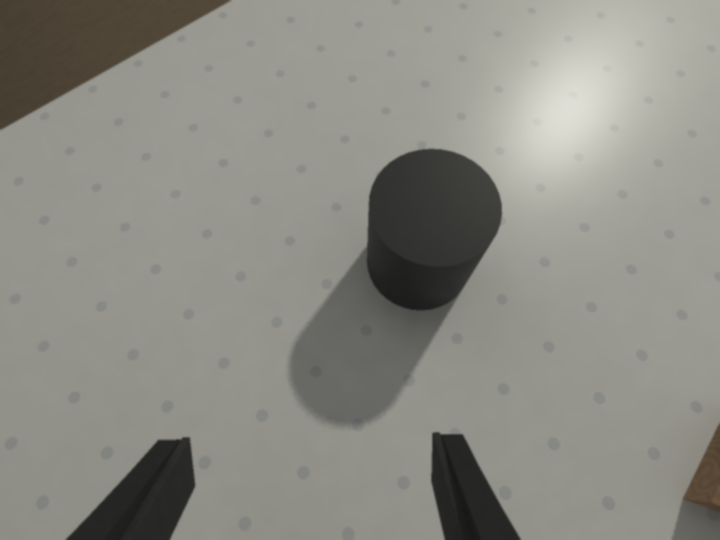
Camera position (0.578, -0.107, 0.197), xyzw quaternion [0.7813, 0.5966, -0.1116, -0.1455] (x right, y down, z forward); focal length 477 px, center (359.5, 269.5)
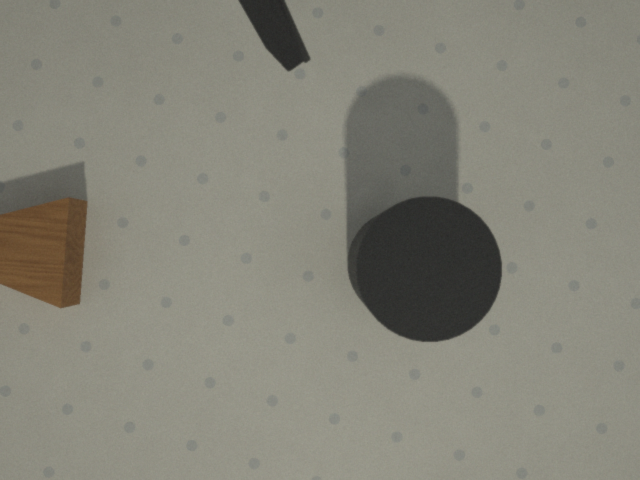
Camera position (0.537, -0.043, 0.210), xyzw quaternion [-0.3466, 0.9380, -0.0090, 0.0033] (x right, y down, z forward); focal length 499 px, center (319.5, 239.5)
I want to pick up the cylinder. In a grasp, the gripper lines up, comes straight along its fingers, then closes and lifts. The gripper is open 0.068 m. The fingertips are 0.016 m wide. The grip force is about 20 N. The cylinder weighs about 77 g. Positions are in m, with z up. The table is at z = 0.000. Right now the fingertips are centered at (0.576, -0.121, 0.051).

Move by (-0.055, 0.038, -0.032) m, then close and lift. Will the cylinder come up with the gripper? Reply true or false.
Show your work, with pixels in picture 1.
Open fingertips: (297, 289) and (468, 286)
Their height above the table: 0.019 m
Way in: a finger hits the cylinder at (473, 270).
Answer: false

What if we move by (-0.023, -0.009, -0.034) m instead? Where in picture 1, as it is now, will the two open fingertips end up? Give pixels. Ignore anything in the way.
(190, 402) and (376, 398)

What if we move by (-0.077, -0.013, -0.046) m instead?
(173, 282) and (332, 279)

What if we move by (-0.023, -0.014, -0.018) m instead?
(160, 399) and (363, 395)

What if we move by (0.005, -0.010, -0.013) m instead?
(175, 485) and (398, 481)
